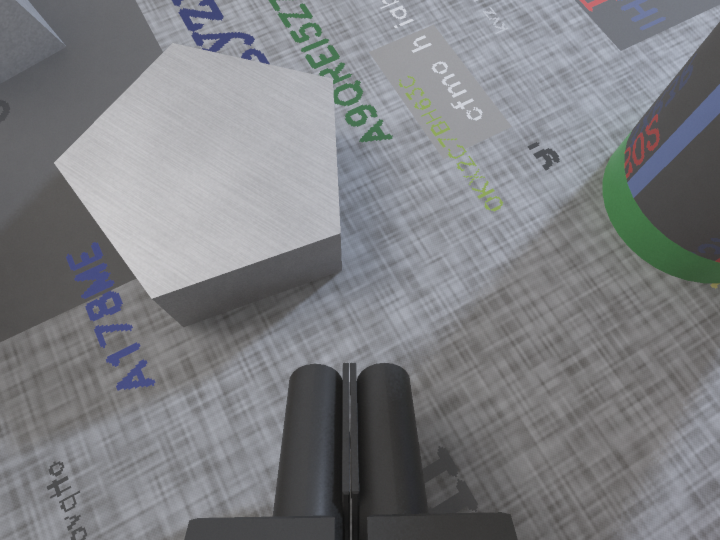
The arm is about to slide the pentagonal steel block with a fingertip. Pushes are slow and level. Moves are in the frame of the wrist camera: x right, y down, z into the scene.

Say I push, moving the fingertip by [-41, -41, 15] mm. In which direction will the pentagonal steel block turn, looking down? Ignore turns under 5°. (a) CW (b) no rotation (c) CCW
a
